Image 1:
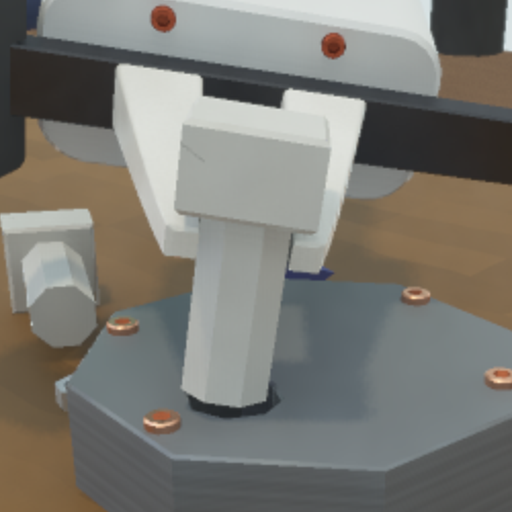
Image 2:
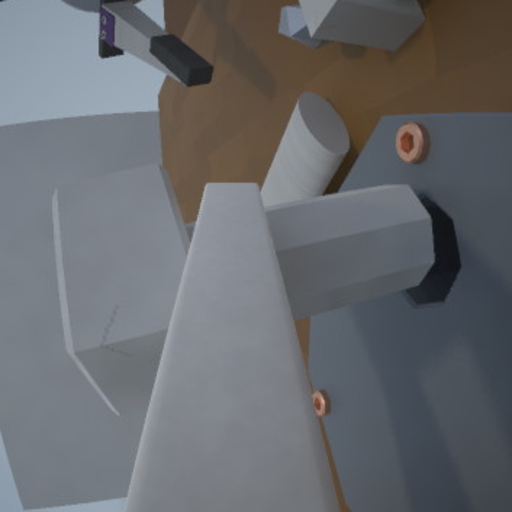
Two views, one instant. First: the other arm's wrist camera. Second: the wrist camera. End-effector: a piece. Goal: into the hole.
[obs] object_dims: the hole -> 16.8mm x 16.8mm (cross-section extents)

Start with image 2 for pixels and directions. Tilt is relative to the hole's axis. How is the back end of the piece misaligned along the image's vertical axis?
Tilted down
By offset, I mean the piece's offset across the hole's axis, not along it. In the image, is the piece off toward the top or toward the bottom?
Top
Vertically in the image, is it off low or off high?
High
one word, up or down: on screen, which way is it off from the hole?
up
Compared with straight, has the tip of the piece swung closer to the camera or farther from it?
closer
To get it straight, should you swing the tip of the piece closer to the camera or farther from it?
farther
